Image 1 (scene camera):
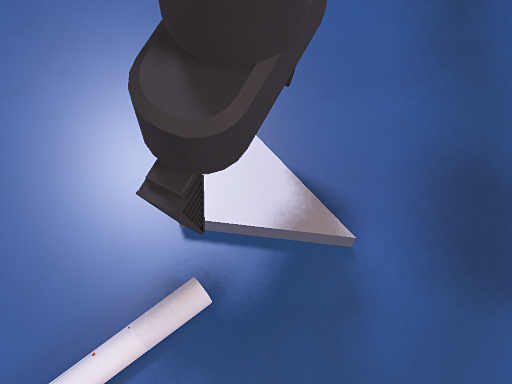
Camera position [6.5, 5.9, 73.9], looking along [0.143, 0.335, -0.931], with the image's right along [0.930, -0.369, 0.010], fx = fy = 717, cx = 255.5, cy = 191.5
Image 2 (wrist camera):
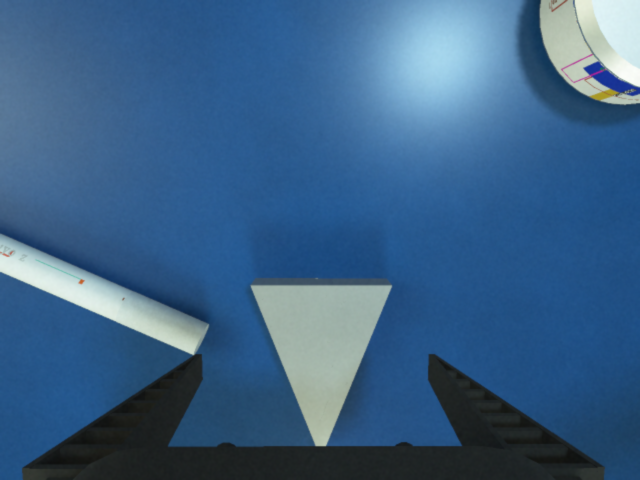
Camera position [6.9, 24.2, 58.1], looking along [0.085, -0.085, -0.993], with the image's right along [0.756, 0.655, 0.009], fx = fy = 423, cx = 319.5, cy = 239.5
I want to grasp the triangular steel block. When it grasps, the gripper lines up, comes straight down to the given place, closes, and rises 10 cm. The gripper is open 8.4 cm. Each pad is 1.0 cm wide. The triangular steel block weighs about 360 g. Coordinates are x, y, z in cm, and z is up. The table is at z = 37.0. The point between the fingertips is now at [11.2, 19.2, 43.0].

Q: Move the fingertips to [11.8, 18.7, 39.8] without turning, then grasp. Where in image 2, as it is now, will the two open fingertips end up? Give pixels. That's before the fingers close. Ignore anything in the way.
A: [225, 352] and [412, 352]

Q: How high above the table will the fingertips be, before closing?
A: 2.8 cm

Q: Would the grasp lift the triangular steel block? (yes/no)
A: no
